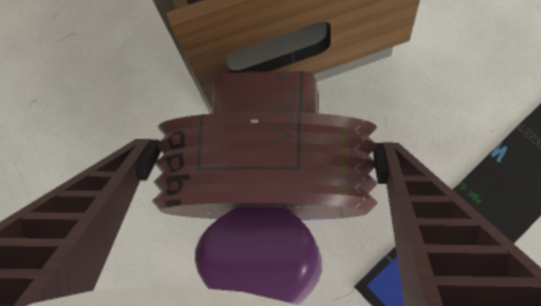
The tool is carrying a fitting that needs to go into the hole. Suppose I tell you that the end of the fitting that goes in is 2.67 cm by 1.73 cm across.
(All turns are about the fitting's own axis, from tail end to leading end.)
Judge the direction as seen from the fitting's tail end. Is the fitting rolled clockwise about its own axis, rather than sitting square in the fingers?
no
